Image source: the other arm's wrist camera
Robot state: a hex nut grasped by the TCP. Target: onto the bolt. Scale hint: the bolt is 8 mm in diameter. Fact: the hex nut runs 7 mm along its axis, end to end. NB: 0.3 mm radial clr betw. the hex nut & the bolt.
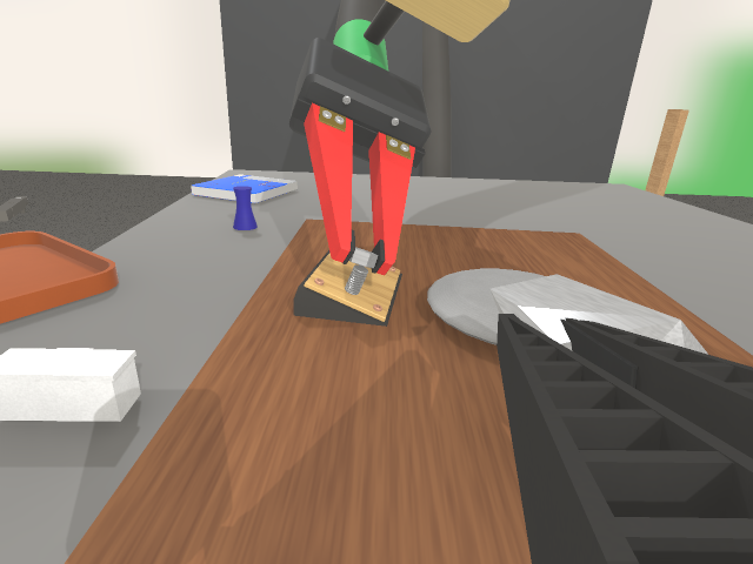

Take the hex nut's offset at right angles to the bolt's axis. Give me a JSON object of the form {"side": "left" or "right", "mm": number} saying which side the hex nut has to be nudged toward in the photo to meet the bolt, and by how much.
{"side": "right", "mm": 1.7}

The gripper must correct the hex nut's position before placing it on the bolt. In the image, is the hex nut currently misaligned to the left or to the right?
To the left

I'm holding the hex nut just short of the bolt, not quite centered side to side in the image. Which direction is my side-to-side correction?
Rightward.

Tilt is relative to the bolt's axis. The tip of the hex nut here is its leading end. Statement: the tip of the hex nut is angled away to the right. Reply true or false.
true

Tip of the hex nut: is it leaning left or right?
Right.

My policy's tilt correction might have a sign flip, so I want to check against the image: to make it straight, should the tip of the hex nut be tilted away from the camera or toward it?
The tip should be tilted away from the camera.

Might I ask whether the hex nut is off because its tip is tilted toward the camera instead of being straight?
Yes
